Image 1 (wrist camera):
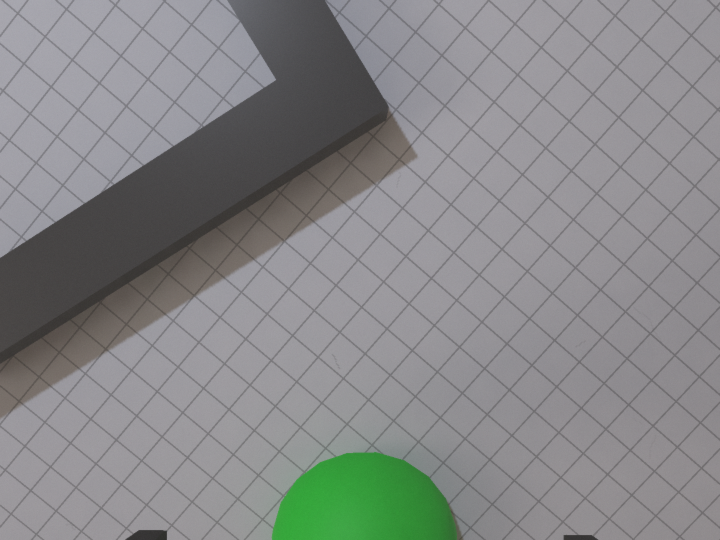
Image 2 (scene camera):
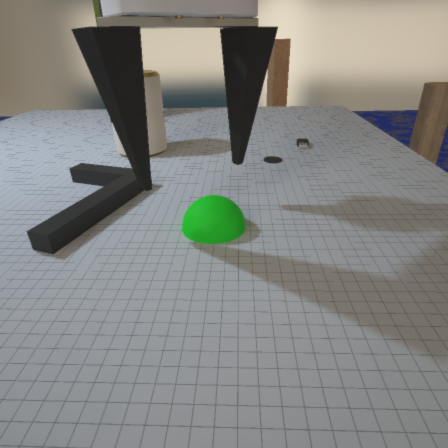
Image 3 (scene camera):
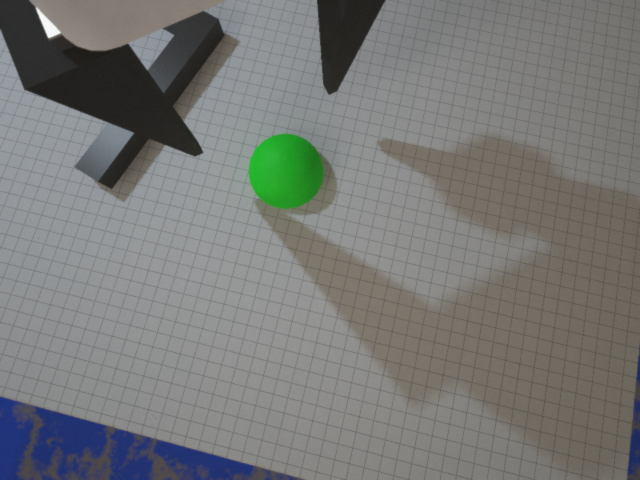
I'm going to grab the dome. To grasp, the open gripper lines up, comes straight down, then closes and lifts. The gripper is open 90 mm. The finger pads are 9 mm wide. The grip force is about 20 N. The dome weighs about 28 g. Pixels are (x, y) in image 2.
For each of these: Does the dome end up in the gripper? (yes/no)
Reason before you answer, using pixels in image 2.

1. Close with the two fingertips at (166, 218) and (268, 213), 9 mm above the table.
Way in: clear.
The fingers overlap it by 19 mm from their tips.
Width at the pads: 52 mm
Once gripped, the pads press on it about 20° from head-on.
Weight: about 28 g
Center of mass: (213, 216), 3 mm horizontally from the middle of where it's gripped
The pads can hold that.
Answer: yes
